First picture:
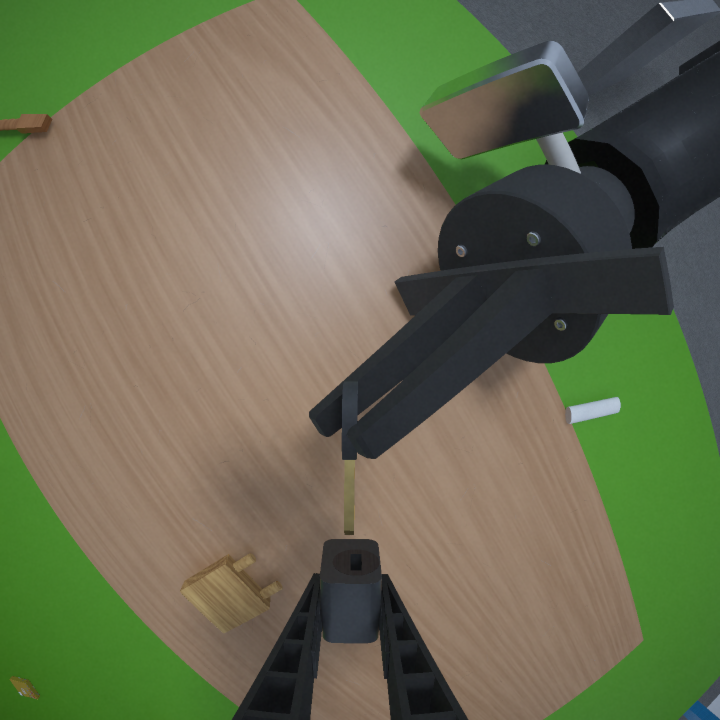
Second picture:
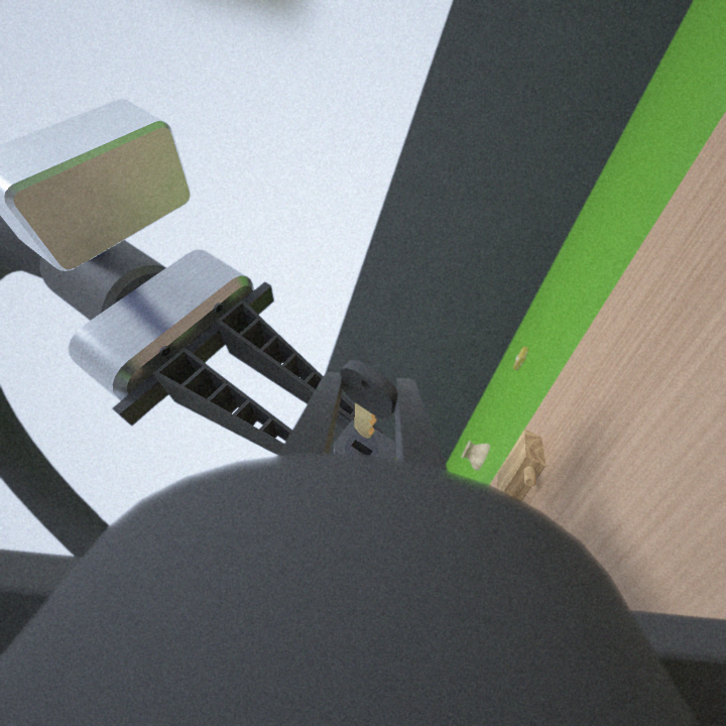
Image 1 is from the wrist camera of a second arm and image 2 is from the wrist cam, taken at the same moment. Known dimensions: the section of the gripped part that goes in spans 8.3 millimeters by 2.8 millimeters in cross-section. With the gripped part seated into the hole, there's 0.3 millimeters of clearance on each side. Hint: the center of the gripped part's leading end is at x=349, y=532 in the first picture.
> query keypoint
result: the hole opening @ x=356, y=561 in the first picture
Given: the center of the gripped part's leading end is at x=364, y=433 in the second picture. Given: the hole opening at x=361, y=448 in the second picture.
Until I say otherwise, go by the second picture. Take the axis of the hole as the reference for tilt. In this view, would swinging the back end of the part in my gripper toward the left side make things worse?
No
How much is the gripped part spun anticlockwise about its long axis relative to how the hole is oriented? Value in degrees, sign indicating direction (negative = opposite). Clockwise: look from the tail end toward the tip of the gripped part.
-1
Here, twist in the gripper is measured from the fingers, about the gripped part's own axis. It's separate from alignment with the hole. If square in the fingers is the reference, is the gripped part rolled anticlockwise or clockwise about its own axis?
clockwise
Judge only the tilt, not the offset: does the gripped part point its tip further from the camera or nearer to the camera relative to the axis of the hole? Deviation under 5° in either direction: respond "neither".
neither
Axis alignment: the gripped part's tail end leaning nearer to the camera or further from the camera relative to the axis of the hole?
nearer
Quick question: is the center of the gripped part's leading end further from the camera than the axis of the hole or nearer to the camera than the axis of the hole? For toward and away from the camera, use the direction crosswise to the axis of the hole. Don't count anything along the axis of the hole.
further
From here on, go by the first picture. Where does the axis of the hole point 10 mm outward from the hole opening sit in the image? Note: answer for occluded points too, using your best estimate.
x=356, y=535
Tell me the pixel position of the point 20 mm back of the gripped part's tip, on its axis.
x=349, y=470
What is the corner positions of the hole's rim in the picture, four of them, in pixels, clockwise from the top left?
x=350, y=553, x=361, y=553, x=362, y=570, x=350, y=570
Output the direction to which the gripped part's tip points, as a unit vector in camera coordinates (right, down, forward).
[-0.02, 1.00, 0.07]
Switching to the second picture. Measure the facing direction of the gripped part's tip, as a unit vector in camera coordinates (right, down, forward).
[-0.03, 0.54, 0.84]
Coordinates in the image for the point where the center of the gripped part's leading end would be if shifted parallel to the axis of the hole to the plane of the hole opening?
x=364, y=444
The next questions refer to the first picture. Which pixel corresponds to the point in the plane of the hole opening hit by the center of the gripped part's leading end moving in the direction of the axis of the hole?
x=349, y=561
